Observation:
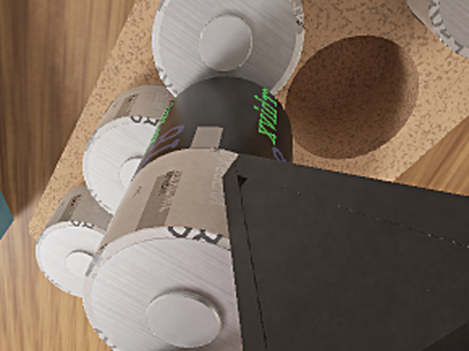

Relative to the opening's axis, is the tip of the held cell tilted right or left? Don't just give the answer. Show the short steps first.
Tip at x=222, y=144
50 mm back along its center line: x=193, y=271
If it were straight, that would be at x=206, y=275
The difference has a component of 12.0 px left
At about 5.78 px/mm, that's 12.0 / 5.78 = 2.1 mm
Its tail end leans asin(2.1 / 50) = 2° that way, so its tip points right
So: Right
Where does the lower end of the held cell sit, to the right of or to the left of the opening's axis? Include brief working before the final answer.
Tip at x=222, y=144, opening at x=349, y=102
Gap along the axis ≈ 24.0 mm
Pushed straight in, it lands at x=227, y=107
Its miss has a component of 122.0 px left
Scale that way ≈ 3.84 px/mm
Offset = 122.0 / 3.84 = 31.8 mm
So: Left
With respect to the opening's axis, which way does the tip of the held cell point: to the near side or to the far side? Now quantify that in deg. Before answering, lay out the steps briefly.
Tip at x=222, y=144
50 mm back along its center line: x=193, y=271
If it were straight, that would be at x=206, y=275
The difference has a component of 4.6 px to the near side
At about 4.61 px/mm, that's 4.6 / 4.61 = 1.0 mm
Its tail end leans asin(1.0 / 50) = 1° that way, so its tip points to the far side
So: 1° to the far side
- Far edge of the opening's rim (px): x=351, y=158
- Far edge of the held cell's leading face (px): x=234, y=201
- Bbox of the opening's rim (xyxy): [284, 35, 419, 159]
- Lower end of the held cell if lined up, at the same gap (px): x=363, y=141
